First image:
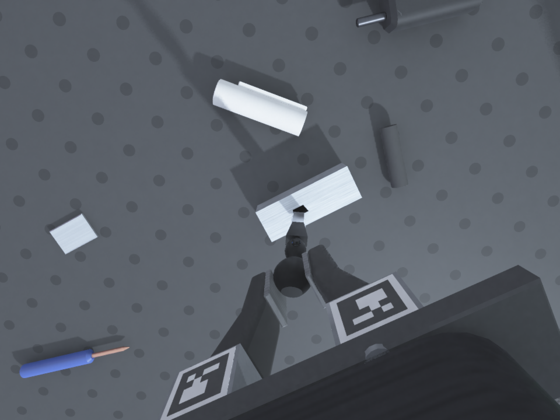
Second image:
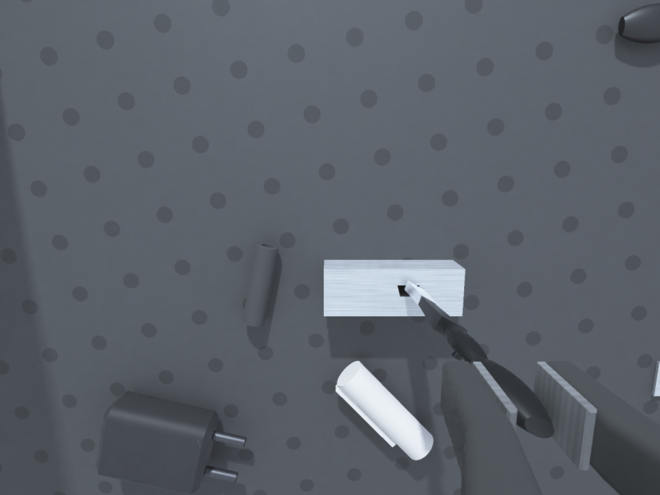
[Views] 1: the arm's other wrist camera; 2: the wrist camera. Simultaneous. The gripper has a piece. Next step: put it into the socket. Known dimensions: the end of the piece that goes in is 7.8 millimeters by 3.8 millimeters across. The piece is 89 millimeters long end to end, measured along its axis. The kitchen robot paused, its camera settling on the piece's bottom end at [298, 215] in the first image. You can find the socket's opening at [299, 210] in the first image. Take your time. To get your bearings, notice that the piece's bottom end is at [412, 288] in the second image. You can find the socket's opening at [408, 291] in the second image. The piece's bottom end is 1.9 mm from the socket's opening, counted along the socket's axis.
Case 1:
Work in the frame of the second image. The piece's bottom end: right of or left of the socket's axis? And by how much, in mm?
Right, 1 mm
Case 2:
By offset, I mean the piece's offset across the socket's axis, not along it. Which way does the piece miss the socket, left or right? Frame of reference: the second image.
right
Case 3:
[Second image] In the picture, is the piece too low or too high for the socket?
It's too high in the picture.
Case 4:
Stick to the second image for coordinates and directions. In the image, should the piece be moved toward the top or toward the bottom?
Bottom
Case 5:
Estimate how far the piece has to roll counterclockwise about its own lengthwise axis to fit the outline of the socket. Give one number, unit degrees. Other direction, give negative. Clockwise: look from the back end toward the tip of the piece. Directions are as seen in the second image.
31
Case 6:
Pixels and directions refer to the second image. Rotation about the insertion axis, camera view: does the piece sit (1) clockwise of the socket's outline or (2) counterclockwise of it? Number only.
1
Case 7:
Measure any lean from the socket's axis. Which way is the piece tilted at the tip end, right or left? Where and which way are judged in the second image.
Left
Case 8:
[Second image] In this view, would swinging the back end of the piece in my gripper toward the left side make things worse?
No
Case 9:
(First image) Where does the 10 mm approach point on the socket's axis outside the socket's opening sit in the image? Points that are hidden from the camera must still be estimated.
[300, 215]
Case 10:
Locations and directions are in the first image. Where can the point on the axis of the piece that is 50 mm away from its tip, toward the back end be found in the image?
[295, 247]
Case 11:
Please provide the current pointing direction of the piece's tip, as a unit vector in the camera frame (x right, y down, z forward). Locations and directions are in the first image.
[0.08, -0.26, 0.96]
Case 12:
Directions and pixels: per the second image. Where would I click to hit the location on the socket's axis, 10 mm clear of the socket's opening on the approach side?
[413, 298]
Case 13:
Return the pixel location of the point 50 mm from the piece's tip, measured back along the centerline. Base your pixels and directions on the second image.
[461, 342]
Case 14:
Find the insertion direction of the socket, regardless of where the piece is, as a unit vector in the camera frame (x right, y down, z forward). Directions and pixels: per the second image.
[0.00, -0.19, 0.98]
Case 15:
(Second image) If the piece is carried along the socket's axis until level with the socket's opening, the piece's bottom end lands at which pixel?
[412, 287]
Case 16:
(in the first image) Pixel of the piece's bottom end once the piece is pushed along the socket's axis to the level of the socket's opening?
[298, 214]
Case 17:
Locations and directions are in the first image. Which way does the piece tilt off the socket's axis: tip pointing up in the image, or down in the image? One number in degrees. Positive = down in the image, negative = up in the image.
-1
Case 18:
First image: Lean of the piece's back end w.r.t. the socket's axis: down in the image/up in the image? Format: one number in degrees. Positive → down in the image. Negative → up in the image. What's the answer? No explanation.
1
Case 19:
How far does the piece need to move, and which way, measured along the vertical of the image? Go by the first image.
2 mm toward the top
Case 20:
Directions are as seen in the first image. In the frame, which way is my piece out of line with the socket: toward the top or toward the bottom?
bottom
